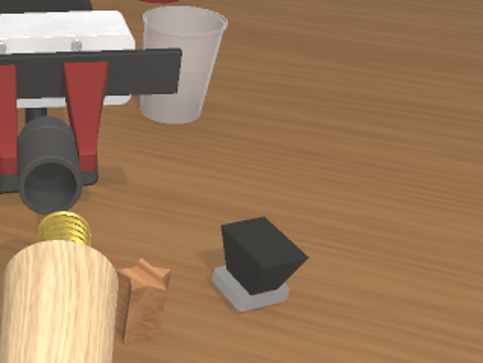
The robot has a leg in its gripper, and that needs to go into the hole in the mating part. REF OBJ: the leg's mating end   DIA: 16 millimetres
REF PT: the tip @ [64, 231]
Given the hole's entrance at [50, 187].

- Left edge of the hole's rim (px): [24, 190]
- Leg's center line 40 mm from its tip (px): [57, 333]
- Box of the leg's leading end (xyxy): [39, 211, 88, 250]
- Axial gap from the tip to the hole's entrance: 29.9 mm
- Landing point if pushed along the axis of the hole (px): [58, 183]
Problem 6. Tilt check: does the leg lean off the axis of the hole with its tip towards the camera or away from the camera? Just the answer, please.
Towards
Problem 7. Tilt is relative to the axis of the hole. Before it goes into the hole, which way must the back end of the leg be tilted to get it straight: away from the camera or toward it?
The back end must be tilted 7° toward the camera.
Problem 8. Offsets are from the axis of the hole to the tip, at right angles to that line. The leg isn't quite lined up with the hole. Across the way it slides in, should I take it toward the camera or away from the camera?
away
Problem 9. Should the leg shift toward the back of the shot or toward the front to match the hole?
Toward the back
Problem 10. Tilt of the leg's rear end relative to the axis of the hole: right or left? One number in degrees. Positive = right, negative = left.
-7
